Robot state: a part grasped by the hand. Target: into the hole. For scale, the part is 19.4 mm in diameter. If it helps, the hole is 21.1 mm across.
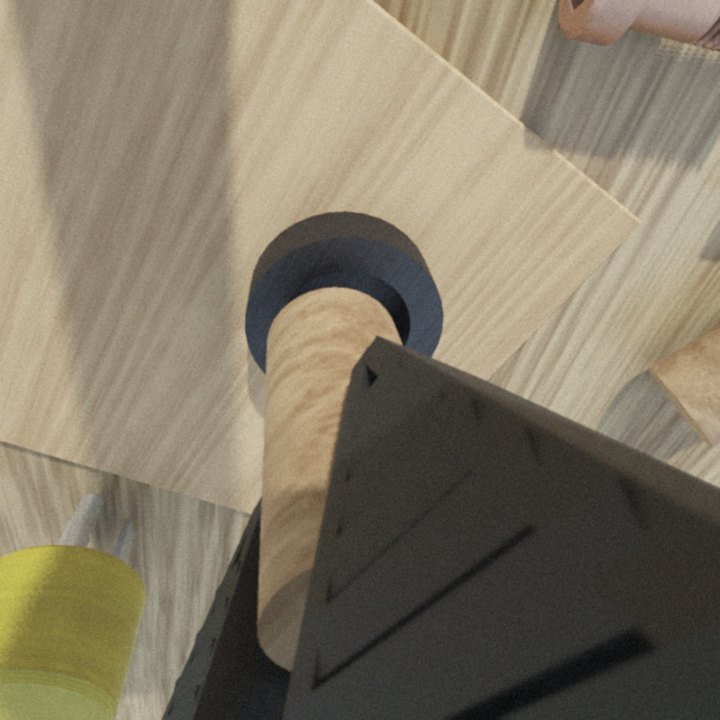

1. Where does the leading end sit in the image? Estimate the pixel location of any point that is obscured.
(333,347)
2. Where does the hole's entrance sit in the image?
(345,330)
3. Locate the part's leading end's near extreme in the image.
(326,288)
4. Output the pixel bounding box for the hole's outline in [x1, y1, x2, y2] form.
[279, 272, 410, 380]
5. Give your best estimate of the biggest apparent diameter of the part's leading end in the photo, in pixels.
130
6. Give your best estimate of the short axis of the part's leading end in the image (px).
110
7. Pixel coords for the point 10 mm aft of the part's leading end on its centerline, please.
(339,387)
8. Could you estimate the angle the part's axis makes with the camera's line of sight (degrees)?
33
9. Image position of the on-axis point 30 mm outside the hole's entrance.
(364,478)
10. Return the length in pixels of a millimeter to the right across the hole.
6.2
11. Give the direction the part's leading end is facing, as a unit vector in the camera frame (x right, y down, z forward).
[-0.14, -0.55, 0.82]
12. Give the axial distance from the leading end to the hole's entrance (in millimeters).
6
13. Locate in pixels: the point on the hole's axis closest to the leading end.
(348,353)
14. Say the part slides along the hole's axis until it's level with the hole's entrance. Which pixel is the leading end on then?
(331,324)
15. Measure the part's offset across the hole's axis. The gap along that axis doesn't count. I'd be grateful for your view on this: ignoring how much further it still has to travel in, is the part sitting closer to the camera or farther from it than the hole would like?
closer
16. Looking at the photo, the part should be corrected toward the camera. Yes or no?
No
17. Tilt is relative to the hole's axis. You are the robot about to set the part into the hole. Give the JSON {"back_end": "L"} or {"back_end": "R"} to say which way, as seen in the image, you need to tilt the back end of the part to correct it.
{"back_end": "L"}
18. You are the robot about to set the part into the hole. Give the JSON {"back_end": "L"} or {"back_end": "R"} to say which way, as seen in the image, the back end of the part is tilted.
{"back_end": "R"}
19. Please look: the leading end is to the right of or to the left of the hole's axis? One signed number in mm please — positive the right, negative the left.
-2
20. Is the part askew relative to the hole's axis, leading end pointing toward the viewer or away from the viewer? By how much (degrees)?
3° away
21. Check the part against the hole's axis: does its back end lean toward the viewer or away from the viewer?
Toward
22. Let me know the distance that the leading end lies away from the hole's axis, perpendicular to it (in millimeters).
3
